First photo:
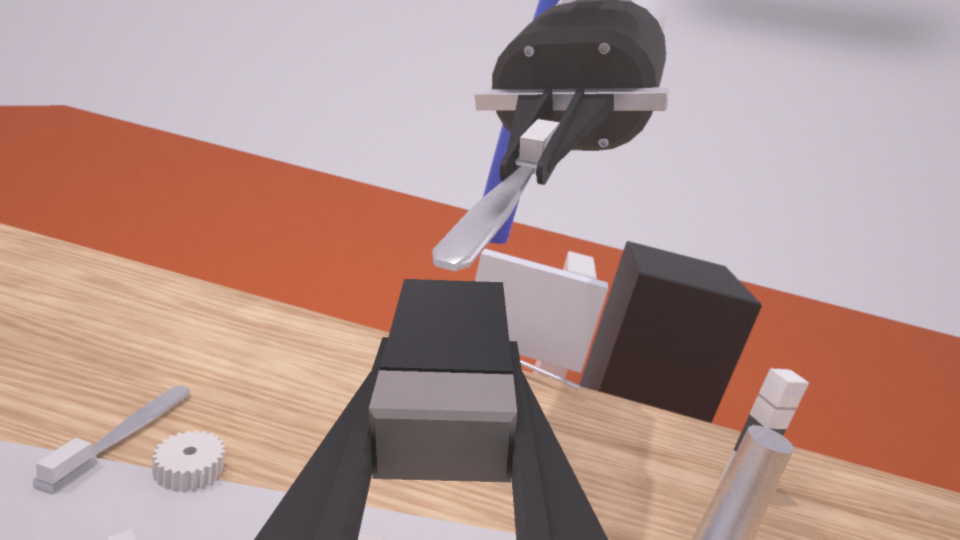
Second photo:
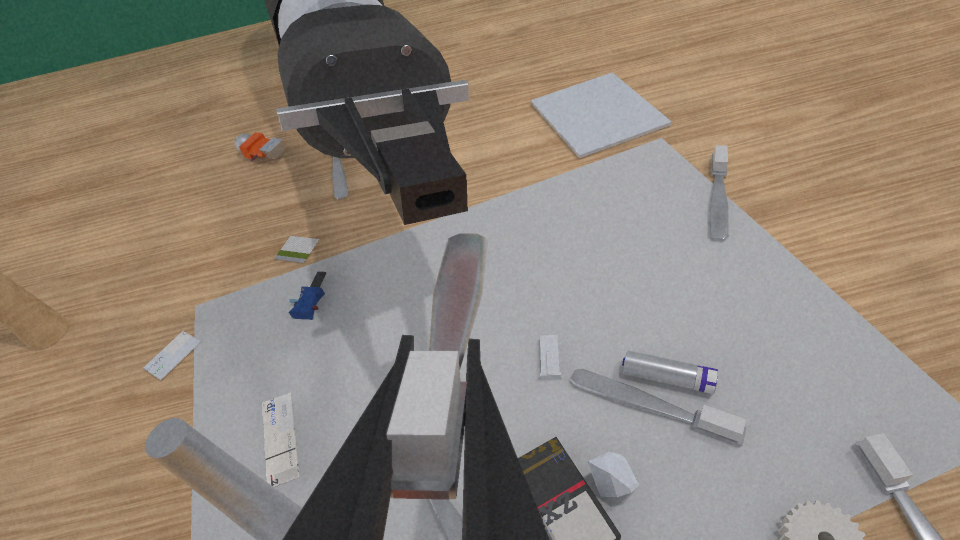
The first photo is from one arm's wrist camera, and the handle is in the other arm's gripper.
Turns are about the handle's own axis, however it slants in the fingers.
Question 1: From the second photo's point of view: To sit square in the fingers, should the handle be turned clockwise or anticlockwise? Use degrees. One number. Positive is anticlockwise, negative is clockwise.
-7
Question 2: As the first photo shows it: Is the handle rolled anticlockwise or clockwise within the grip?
Clockwise
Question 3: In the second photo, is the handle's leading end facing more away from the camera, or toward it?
Away
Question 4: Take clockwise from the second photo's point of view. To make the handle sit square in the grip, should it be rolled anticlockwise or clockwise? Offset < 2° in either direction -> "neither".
Clockwise
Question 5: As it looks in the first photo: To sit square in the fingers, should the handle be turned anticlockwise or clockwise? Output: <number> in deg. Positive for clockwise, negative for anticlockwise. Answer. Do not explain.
-7
